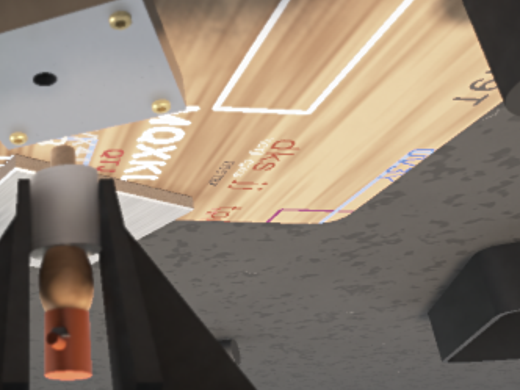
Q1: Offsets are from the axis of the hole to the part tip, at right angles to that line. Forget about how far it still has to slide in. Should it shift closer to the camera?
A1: No

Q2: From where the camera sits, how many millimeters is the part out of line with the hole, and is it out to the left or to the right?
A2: 3.5 mm, to the right

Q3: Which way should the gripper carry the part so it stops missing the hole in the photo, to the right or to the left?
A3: It should carry it to the left.

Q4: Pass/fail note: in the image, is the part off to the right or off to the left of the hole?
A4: Off to the right
